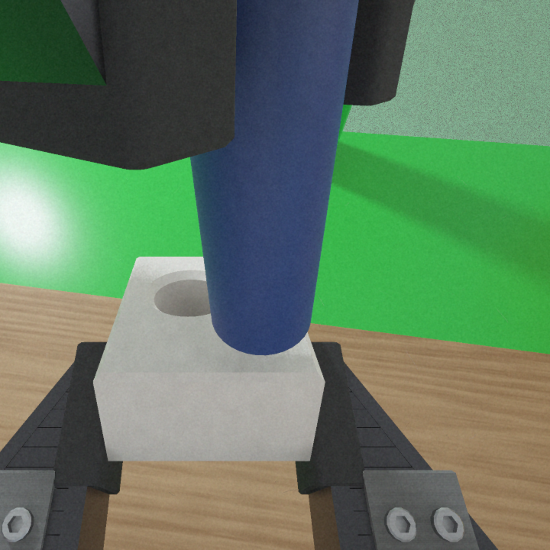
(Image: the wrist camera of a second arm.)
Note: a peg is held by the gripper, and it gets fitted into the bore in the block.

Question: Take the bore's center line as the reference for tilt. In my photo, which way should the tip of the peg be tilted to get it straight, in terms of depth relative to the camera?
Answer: Toward the camera
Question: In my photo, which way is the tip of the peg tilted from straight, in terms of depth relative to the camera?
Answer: Away from the camera
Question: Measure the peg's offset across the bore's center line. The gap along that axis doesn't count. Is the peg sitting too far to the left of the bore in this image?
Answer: No
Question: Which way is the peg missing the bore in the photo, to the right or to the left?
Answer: It's missing it to the right.
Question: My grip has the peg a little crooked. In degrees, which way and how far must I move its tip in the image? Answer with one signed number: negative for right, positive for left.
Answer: 4.5°
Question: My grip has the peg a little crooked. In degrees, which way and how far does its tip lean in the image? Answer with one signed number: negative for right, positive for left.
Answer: -4.5°
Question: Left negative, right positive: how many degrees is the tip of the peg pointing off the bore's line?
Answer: 4.5°
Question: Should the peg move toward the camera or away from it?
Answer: away
